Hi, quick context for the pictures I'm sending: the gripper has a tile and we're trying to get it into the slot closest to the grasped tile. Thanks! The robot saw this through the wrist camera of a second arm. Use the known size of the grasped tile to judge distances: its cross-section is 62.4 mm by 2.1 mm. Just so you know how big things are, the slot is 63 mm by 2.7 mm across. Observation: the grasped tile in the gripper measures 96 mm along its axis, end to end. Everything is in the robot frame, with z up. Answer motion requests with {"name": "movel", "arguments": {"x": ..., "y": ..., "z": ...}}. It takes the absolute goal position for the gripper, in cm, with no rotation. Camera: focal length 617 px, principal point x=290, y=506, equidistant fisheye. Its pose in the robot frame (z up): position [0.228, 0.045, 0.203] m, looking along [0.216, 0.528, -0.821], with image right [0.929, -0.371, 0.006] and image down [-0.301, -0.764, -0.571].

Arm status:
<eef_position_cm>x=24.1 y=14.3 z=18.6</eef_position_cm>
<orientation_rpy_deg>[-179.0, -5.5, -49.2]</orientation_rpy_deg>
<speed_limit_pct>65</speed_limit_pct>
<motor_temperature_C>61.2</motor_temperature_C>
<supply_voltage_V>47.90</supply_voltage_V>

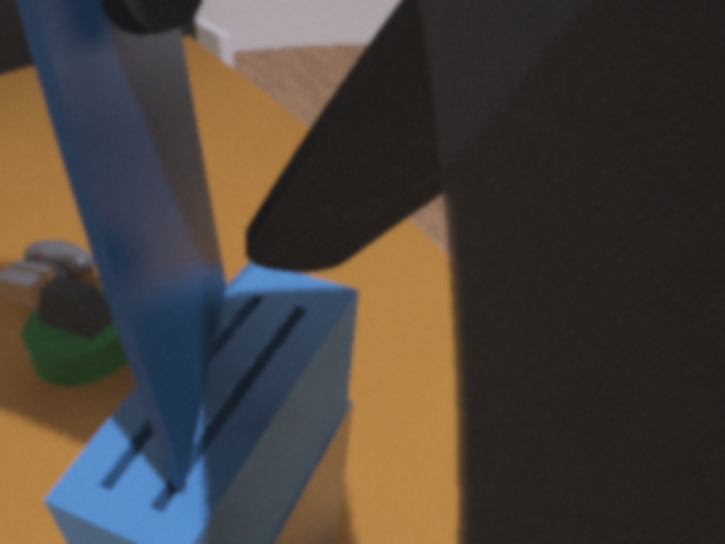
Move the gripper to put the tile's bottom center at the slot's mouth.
{"name": "movel", "arguments": {"x": 23.8, "y": 14.5, "z": 18.4}}
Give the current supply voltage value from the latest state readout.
47.90 V
